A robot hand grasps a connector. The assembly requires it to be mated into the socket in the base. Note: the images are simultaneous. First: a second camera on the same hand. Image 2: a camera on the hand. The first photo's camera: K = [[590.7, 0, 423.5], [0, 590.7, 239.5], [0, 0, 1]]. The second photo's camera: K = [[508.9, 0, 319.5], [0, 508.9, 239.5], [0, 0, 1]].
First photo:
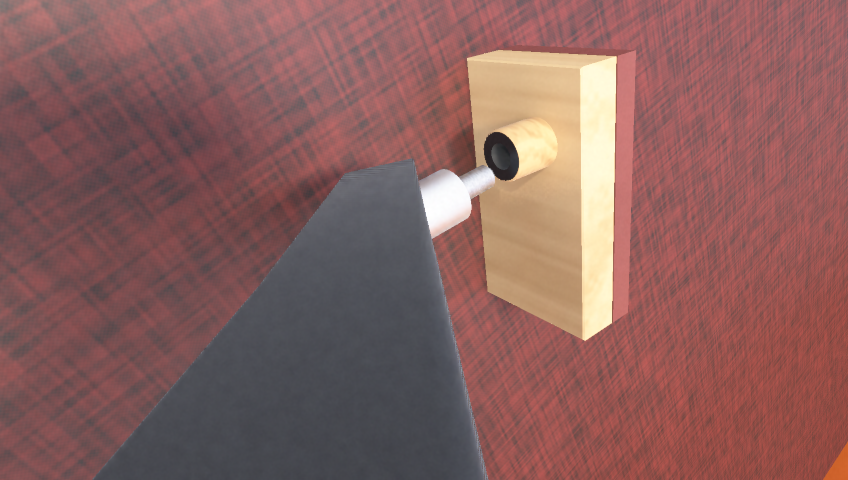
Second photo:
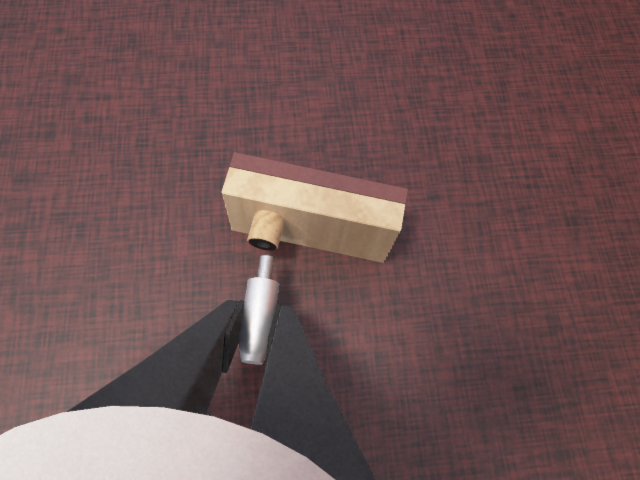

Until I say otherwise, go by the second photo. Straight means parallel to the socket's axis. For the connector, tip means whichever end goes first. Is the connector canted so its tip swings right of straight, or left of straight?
Left
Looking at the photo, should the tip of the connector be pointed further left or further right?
It should be pointed further right.
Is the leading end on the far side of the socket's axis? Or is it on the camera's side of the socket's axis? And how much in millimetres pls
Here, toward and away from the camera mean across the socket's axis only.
1 mm to the camera's side
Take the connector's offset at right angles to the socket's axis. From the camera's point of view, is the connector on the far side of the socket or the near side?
The near side
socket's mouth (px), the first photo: (500, 156)
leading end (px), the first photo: (489, 174)
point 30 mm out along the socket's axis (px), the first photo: (393, 197)
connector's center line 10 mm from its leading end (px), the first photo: (455, 193)
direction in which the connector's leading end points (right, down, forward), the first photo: [0.77, -0.44, 0.45]
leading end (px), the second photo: (267, 255)
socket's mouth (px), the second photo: (262, 244)
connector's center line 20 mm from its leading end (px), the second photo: (260, 305)
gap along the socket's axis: 4 mm
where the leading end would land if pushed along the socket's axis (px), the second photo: (270, 245)
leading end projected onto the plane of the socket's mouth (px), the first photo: (502, 169)
